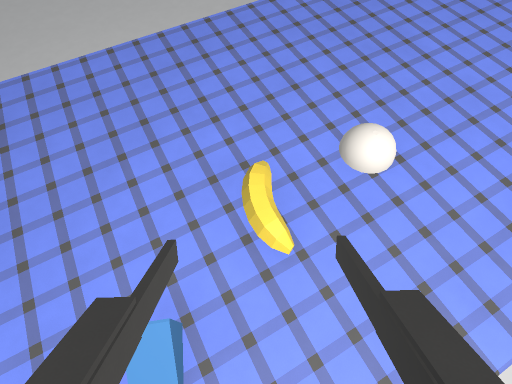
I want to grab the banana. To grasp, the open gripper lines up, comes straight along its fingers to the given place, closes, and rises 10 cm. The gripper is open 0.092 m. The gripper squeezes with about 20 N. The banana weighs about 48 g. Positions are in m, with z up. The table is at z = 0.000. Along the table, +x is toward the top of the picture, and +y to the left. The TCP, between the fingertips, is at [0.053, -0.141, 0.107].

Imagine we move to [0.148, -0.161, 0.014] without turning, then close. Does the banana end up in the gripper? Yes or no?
Yes

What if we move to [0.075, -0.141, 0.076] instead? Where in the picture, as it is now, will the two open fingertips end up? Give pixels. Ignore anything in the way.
[192, 234] and [321, 231]

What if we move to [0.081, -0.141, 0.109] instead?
[182, 207] and [330, 203]
